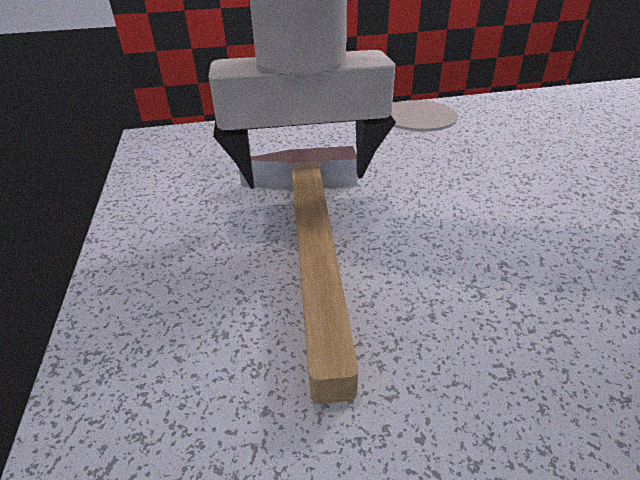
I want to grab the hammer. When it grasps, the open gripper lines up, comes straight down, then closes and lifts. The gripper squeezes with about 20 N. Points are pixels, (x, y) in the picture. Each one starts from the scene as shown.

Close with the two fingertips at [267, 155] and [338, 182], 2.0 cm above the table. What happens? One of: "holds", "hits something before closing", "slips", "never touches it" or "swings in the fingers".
slips

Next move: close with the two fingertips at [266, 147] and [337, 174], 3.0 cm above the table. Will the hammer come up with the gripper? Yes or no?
No
